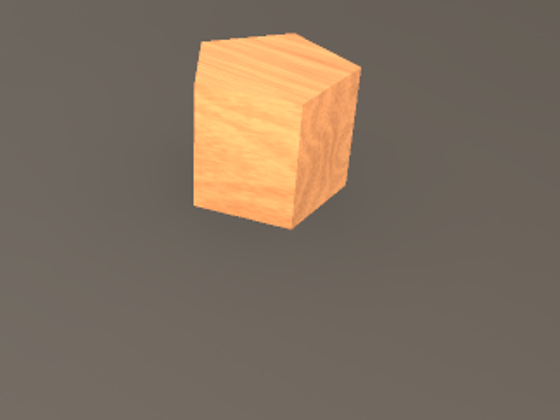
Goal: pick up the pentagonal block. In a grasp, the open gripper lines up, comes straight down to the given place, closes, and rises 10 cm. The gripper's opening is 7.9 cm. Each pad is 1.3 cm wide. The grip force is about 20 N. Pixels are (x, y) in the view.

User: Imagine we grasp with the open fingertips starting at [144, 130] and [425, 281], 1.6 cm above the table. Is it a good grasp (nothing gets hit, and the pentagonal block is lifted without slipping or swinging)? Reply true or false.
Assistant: false
